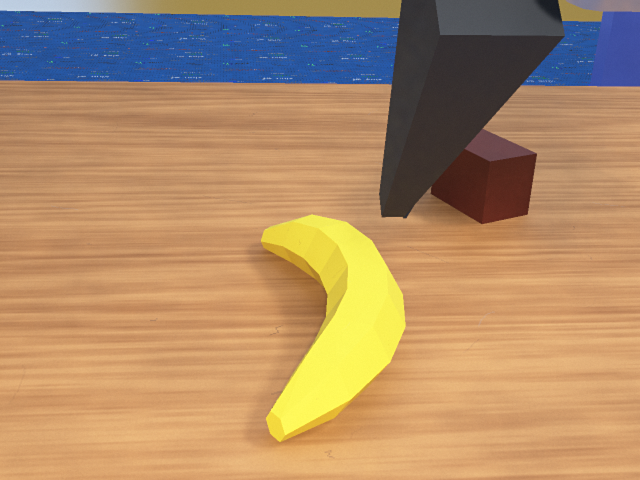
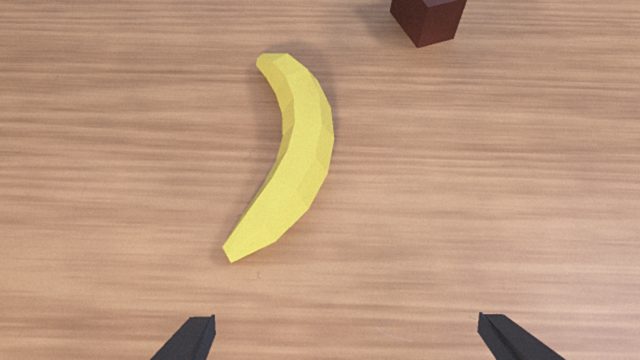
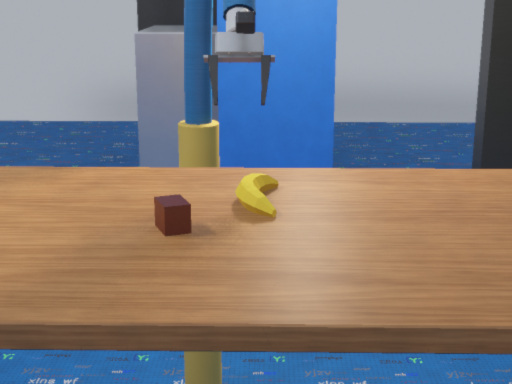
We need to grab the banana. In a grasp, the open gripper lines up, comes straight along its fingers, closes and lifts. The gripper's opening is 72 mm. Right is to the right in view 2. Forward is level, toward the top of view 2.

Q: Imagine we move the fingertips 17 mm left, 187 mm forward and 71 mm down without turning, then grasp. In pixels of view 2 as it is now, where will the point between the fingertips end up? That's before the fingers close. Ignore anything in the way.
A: (303, 56)

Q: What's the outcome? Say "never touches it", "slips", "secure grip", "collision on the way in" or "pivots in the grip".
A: never touches it

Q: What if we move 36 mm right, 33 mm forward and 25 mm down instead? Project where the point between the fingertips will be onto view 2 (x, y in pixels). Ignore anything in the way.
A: (436, 249)

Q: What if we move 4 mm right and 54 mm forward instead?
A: (354, 161)

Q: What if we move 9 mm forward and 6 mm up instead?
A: (348, 283)

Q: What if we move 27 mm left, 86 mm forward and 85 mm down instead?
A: (282, 201)

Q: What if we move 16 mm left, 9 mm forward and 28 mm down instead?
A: (294, 317)

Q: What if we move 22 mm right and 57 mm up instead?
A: (507, 235)
